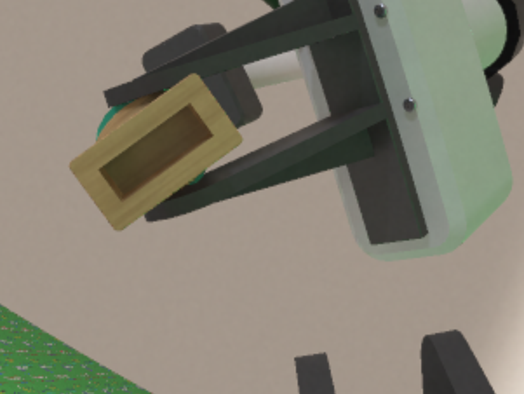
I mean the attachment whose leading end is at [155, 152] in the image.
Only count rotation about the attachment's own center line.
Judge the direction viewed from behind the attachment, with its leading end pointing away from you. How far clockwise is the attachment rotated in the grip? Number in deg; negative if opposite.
18
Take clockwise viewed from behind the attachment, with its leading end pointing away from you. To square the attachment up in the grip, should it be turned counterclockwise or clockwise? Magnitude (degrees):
Counterclockwise, 18°
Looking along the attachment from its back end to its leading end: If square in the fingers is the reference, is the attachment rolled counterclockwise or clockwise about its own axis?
Clockwise
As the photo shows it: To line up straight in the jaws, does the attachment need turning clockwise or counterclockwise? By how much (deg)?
Clockwise, 18°
